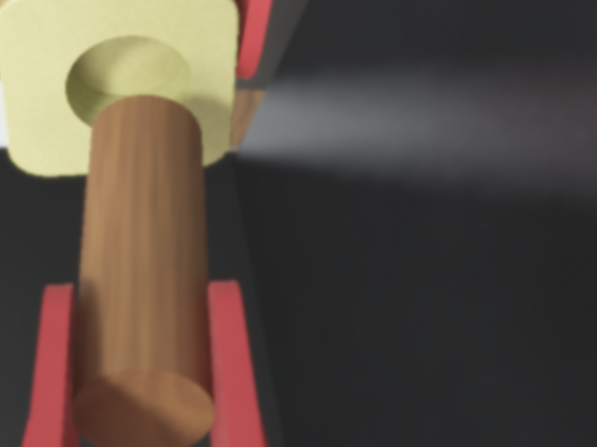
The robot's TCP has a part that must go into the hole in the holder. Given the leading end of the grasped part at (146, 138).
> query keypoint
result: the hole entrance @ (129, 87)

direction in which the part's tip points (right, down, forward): [0.00, -0.65, 0.76]
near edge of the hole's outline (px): (124, 35)

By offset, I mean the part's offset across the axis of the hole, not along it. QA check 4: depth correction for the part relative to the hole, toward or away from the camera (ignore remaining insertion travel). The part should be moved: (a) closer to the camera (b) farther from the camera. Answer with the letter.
a
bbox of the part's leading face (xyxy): [90, 94, 201, 179]

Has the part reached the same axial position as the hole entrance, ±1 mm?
no

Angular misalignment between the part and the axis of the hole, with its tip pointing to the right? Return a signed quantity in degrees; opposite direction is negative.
4

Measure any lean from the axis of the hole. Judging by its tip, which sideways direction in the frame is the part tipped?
Right

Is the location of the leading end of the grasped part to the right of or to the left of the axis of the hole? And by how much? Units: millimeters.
right, 2 mm

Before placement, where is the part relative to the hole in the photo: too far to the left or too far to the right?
It's too far to the right.

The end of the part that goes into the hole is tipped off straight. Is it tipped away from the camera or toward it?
away

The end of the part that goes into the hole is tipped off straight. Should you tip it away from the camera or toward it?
toward
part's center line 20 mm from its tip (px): (144, 238)
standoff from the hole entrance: 11 mm
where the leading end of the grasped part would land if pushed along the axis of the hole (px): (141, 90)
